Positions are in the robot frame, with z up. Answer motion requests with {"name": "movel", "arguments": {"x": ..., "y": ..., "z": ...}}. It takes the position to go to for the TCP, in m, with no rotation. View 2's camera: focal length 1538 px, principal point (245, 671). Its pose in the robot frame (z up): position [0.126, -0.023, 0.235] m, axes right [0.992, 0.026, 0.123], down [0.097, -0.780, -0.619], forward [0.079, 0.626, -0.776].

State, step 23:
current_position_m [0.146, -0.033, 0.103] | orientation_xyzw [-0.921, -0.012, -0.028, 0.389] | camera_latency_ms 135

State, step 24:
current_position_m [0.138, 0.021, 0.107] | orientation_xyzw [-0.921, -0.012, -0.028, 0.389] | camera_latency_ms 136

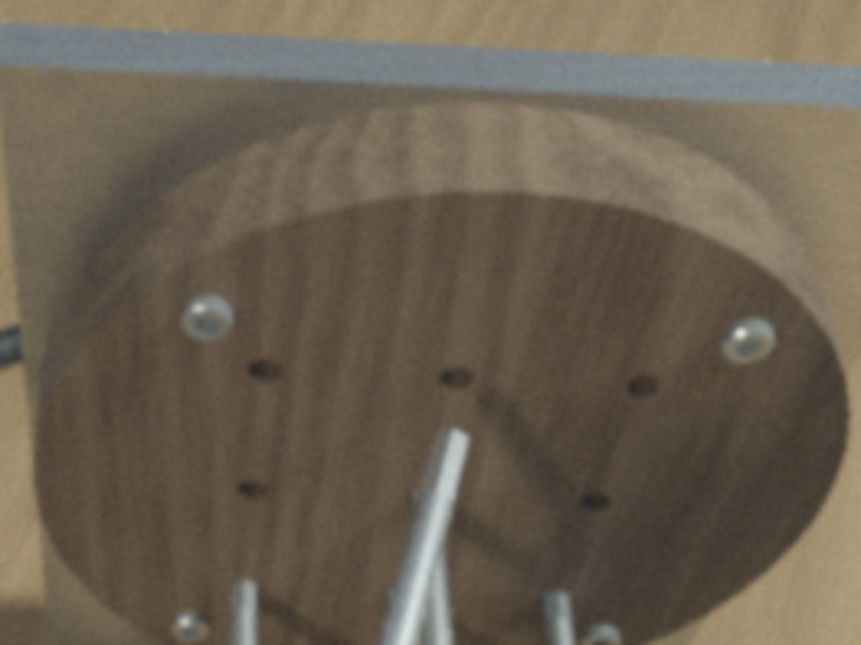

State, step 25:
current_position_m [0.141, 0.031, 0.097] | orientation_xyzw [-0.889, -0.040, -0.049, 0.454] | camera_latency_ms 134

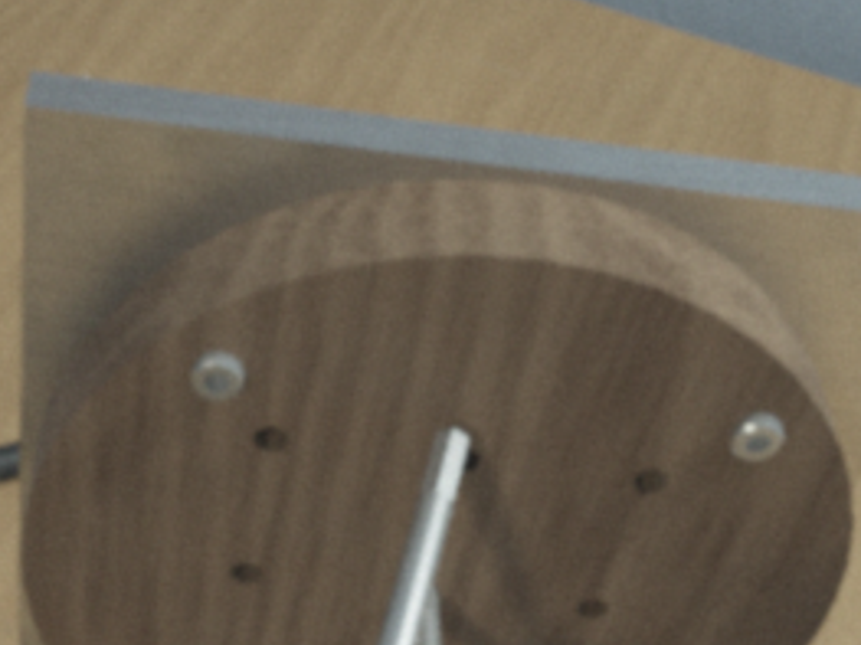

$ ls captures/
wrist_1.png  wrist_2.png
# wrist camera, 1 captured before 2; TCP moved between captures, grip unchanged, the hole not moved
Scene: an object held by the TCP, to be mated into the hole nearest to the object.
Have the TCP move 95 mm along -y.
{"name": "movel", "arguments": {"x": 0.141, "y": -0.064, "z": 0.097}}

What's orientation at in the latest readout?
[-0.889, -0.040, -0.049, 0.454]
